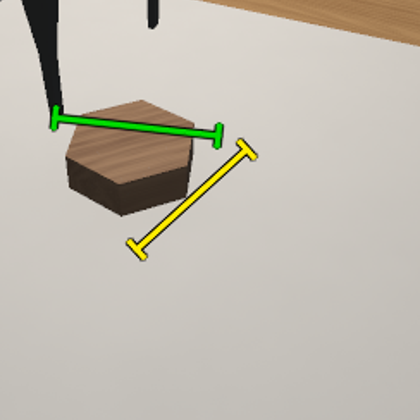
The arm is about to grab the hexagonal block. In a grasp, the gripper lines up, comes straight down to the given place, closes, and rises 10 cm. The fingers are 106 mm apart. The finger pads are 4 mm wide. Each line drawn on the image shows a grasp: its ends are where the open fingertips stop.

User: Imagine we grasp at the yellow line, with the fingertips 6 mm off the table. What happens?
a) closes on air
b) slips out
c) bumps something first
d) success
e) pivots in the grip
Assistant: a
